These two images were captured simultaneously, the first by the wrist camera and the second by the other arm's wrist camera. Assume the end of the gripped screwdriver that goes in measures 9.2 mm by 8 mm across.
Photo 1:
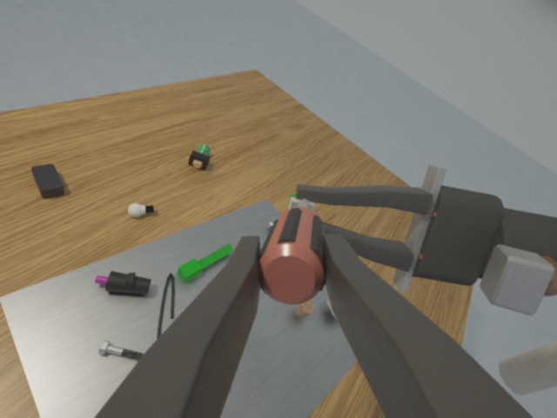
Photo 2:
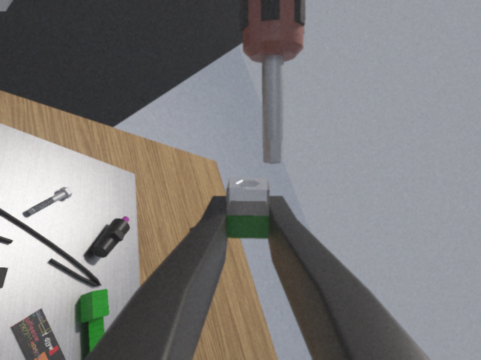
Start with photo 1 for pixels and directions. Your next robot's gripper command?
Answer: Swing the gripped screwdriver's tail end 7 degrees right, pivoting on its tip. Twist it 13 degrees clockwise, as seen from its tail end. Move the gripped screwdriver 4.4 mm left and 10.1 mm farther from the camera. Then push it straight in.
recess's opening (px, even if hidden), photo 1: (300, 215)
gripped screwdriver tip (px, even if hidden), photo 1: (304, 205)
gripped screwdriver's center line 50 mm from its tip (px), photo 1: (299, 230)
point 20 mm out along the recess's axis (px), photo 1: (302, 225)
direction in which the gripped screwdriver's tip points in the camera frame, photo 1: [0.13, -0.26, 0.96]
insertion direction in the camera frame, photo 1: [0.00, -0.27, 0.96]
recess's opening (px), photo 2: (248, 183)
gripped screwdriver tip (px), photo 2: (272, 162)
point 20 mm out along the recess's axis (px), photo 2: (248, 139)
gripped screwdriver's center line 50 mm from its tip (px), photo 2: (272, 43)
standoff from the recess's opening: 9.7 mm
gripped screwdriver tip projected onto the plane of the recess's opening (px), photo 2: (272, 183)
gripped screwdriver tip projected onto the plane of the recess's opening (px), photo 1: (303, 201)
